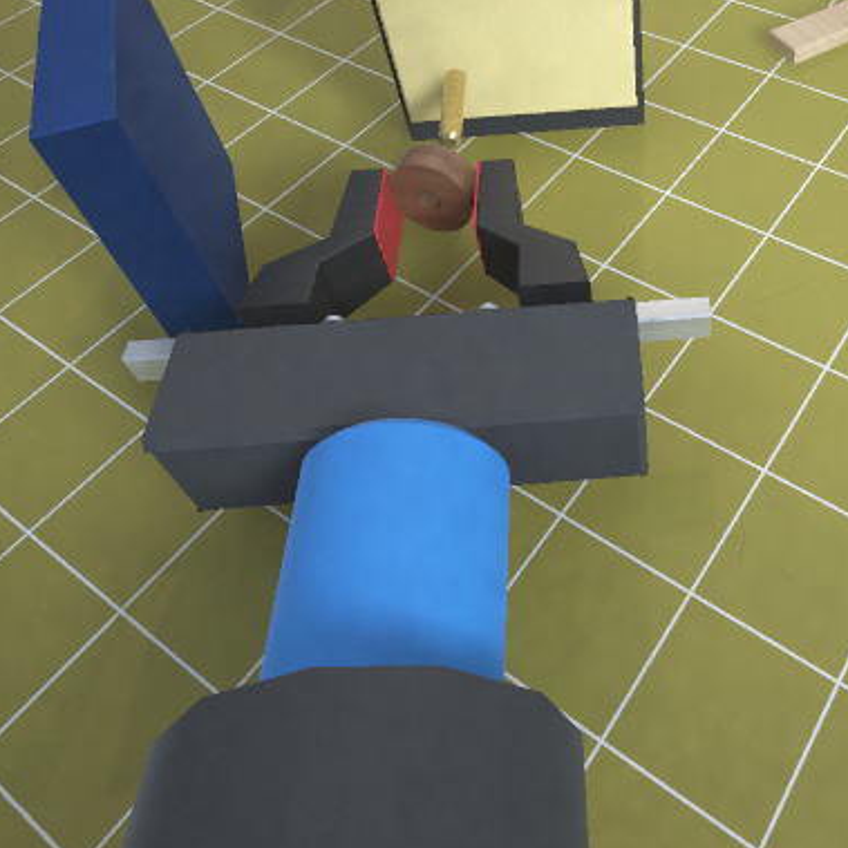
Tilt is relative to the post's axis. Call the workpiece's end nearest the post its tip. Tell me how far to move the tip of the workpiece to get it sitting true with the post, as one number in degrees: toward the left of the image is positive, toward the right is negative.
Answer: 17°
